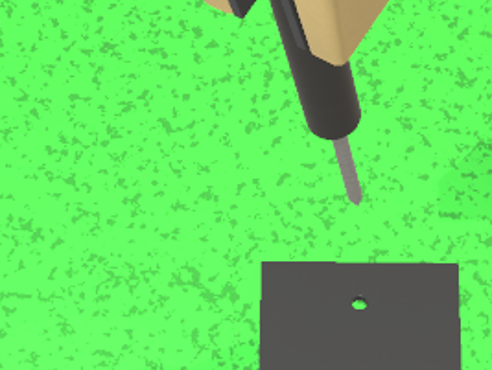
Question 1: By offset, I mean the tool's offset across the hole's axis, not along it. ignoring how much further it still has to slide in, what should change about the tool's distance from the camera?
make it farther
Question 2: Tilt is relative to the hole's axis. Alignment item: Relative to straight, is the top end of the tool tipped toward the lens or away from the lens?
The top end is tipped 5° toward the lens.
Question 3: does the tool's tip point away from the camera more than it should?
yes
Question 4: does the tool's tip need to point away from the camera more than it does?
no
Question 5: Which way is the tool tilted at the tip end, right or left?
Right
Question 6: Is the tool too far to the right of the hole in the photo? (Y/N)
N
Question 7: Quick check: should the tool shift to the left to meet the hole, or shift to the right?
It should shift to the right.
